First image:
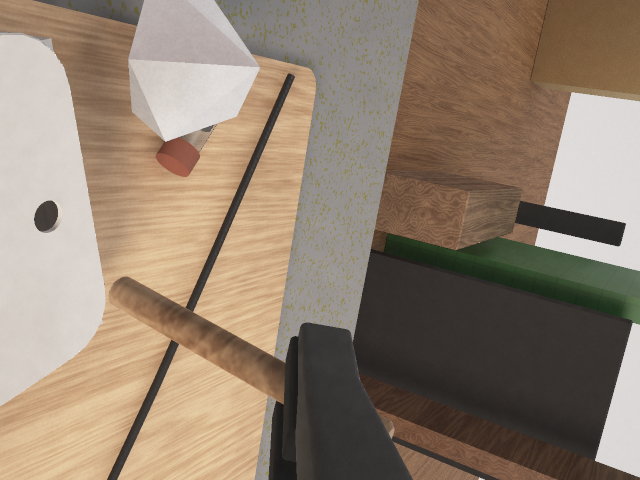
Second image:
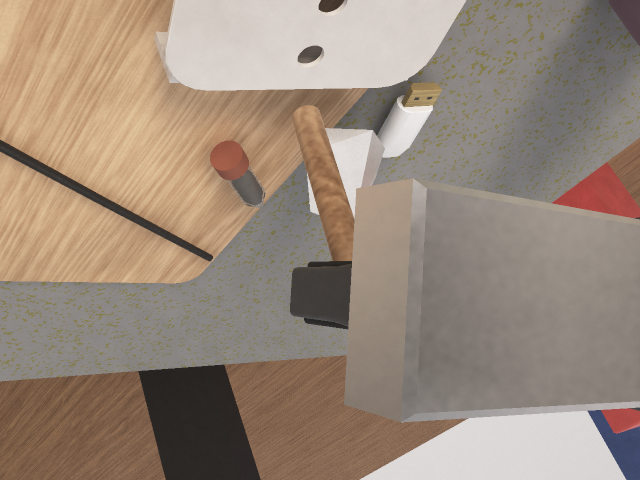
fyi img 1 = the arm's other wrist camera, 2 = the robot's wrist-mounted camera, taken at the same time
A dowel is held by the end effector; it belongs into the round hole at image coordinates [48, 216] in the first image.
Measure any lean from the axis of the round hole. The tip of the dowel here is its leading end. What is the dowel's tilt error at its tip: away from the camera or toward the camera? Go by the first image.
The tip is off by 4.2° toward the camera.
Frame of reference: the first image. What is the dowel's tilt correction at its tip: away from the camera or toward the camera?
The tip needs 4.2° away from the camera.
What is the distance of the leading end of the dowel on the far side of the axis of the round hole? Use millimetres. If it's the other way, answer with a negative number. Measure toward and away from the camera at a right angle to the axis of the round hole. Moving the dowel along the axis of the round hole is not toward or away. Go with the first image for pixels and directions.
6
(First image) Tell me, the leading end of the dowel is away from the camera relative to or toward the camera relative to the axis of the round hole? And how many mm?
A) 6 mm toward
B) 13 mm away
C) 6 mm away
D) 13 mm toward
C
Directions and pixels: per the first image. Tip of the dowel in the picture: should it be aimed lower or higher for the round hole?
lower
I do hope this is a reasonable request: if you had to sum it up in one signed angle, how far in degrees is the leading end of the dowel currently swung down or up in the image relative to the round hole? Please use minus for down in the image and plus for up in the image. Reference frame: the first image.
+7.3°
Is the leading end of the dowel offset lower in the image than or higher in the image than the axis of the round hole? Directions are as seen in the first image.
Lower
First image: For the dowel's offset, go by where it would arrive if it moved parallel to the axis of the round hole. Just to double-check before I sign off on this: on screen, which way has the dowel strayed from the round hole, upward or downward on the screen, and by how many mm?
Downward, 11 mm
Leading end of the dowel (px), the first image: (117, 289)
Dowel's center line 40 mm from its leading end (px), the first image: (247, 362)
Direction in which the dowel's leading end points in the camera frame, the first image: [-0.84, -0.37, 0.40]
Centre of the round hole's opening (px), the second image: (310, 56)
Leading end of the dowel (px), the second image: (305, 113)
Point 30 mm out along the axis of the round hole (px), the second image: (347, 131)
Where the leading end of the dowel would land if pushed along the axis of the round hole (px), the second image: (275, 49)
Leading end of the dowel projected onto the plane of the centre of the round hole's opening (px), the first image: (49, 263)
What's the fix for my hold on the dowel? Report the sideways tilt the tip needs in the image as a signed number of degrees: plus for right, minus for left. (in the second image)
-5.7°
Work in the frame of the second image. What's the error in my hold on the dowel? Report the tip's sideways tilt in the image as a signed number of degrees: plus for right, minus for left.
5.7°
